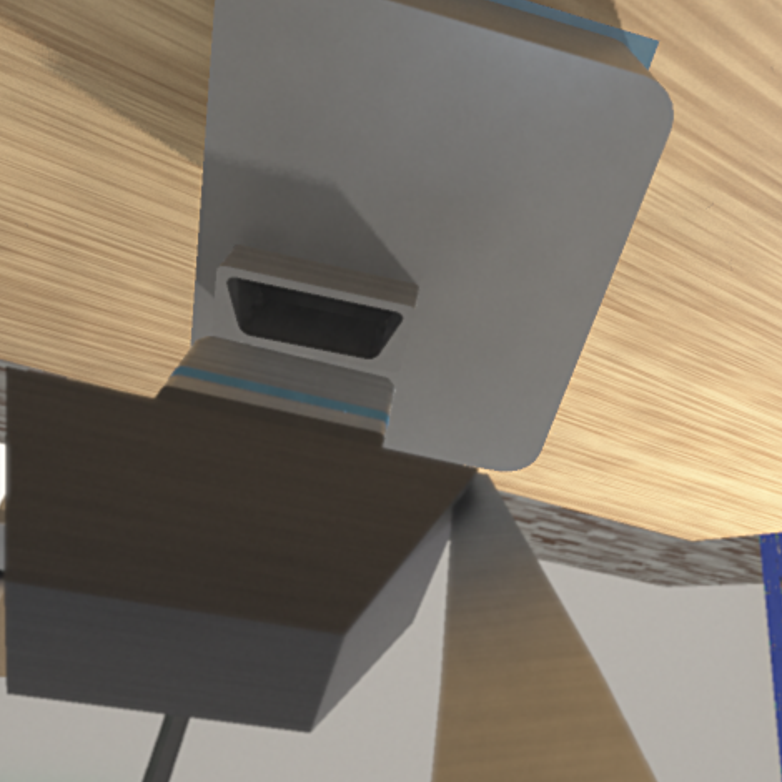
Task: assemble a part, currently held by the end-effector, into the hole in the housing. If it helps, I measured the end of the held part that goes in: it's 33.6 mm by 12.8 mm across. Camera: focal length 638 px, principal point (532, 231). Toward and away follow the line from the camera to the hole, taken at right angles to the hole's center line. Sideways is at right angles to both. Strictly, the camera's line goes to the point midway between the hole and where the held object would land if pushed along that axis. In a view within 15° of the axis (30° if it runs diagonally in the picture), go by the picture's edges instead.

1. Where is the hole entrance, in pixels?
(313, 321)
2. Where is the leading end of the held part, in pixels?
(294, 383)
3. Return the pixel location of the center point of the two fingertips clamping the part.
(240, 505)
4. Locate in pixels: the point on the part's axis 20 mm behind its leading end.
(255, 474)
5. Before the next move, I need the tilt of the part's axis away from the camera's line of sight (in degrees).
43
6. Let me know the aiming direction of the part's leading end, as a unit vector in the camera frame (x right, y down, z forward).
[-0.04, -0.45, 0.89]
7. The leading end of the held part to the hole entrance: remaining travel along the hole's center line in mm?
17.3 mm
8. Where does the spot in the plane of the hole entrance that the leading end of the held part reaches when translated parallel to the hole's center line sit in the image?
(320, 325)
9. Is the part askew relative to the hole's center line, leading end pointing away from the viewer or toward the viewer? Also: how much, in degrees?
0 deg
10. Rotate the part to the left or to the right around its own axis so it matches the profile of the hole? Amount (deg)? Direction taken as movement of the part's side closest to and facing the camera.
3 deg left
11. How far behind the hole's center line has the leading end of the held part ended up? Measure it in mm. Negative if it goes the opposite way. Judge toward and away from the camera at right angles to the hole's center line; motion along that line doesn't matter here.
0.3
